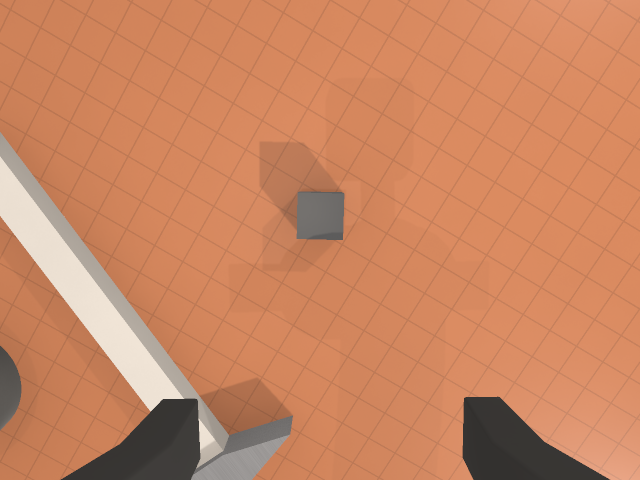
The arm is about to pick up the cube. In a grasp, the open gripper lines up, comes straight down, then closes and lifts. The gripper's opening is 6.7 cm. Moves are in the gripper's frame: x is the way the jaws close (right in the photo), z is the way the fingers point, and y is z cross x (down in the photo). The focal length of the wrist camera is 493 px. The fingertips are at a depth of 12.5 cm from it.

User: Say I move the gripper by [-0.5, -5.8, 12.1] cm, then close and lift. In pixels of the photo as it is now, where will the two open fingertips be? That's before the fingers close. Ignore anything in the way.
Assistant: [248, 189] and [387, 187]

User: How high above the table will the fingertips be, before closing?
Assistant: 1.4 cm

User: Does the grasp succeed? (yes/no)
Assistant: yes
